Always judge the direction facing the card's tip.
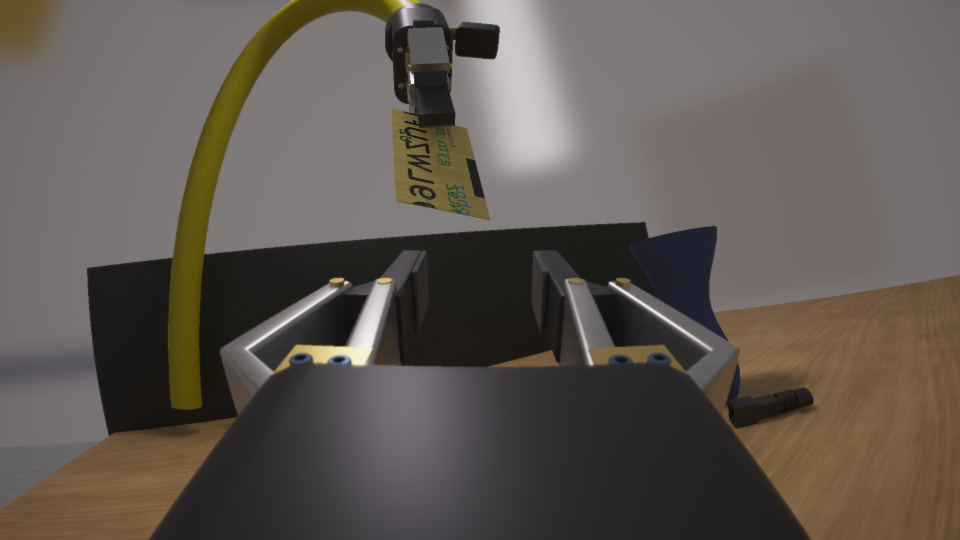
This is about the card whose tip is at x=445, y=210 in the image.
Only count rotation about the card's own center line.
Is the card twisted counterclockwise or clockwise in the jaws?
clockwise
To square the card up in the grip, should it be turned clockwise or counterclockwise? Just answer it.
counterclockwise
